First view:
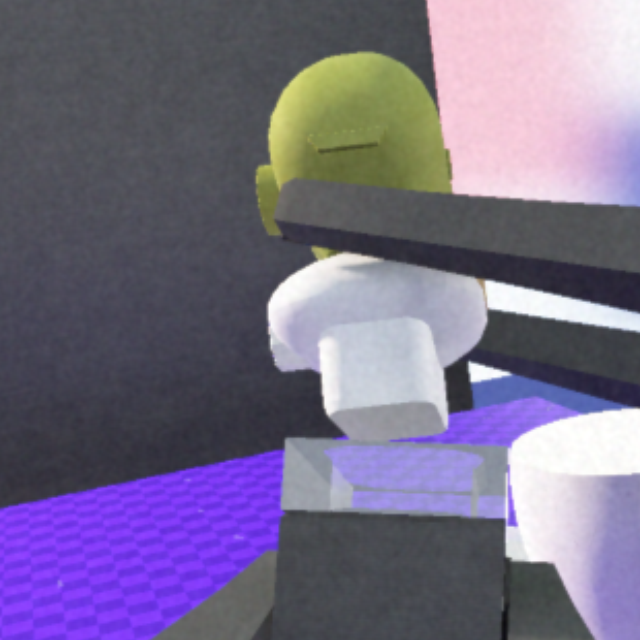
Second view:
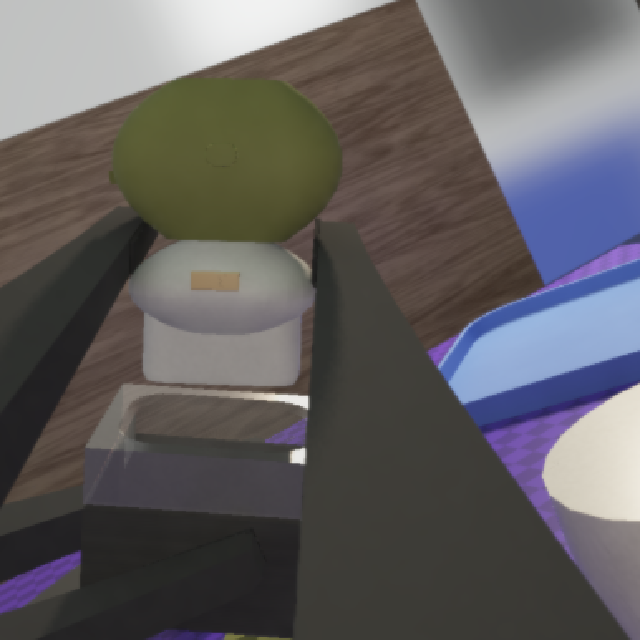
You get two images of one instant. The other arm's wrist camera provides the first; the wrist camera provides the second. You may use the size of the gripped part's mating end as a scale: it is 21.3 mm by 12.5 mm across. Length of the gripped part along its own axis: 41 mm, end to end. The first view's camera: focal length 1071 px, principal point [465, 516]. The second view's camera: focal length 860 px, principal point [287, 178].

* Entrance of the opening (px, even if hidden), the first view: [410, 470]
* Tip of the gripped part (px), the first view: [391, 423]
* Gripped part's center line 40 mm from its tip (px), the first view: [360, 97]
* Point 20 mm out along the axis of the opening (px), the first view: [419, 304]
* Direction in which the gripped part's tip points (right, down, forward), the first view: [0.10, 0.99, -0.11]
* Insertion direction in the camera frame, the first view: [-0.05, 0.99, -0.14]
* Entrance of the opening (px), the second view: [219, 420]
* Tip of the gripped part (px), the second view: [223, 375]
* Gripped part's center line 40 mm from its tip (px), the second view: [231, 90]
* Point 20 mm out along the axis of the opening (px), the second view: [227, 278]
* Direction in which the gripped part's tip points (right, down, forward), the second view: [-0.03, 1.00, -0.03]
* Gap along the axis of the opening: 5.5 mm
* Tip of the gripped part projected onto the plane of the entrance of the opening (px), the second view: [220, 413]
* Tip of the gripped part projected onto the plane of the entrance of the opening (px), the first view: [388, 469]

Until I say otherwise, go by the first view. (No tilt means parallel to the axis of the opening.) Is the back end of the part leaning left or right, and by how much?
Left, 8°

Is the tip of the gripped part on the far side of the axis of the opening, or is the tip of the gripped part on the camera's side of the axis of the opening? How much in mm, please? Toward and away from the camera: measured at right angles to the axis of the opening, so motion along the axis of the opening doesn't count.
Far side, 0.2 mm

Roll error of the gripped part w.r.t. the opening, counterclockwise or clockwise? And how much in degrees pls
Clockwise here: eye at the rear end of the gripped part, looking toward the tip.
Clockwise, 1°

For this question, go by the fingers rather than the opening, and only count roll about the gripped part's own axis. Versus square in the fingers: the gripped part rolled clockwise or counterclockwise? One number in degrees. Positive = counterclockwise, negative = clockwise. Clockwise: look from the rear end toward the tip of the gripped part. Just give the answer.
0

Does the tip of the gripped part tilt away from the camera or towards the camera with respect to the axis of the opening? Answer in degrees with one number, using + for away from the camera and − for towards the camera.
1

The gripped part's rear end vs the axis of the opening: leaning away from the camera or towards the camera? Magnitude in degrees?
Towards, 1°

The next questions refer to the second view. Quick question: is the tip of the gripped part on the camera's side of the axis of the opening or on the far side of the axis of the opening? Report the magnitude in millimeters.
Far side, 2.6 mm

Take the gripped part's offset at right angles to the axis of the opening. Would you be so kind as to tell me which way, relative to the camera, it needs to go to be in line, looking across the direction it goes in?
Toward the camera
